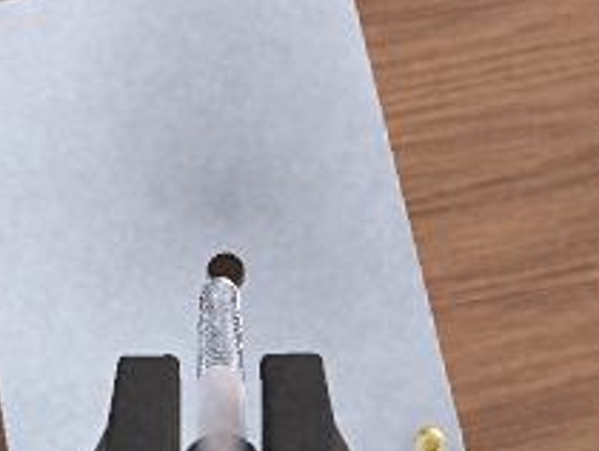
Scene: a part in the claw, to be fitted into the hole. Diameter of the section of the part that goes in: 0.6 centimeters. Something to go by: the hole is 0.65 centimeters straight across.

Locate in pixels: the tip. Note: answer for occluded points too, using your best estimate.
[219, 296]
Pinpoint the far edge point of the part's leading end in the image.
[219, 315]
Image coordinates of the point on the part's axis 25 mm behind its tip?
[220, 415]
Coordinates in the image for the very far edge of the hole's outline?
[225, 294]
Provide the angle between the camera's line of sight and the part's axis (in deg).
30 degrees
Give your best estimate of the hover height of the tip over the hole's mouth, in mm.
19 mm
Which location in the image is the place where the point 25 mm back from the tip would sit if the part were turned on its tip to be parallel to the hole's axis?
[218, 373]
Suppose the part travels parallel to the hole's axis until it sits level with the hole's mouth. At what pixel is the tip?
[219, 255]
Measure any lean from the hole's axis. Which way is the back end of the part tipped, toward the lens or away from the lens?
Away from the lens
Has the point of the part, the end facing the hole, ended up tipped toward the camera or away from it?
Toward the camera
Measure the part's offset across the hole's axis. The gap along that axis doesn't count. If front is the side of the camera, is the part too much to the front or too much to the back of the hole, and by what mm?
Too much to the front, 3 mm.
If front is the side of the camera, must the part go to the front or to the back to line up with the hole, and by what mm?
To the back, 3 mm.
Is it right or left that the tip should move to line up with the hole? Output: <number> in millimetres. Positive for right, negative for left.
1
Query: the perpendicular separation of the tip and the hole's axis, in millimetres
3 mm
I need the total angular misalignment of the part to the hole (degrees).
11 degrees
